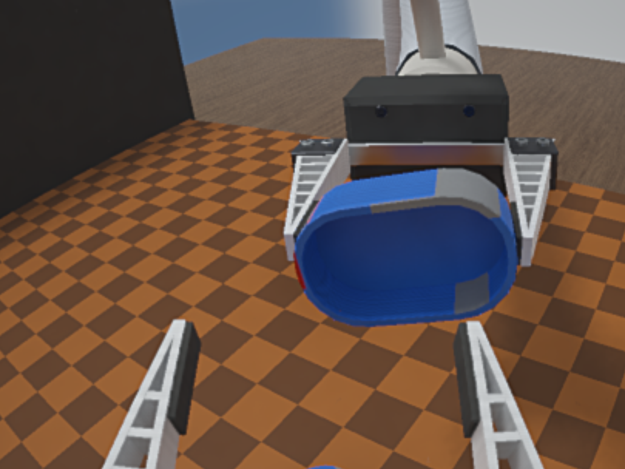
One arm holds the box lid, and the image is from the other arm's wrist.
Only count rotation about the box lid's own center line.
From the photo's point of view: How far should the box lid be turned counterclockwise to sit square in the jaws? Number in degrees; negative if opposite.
-8.2
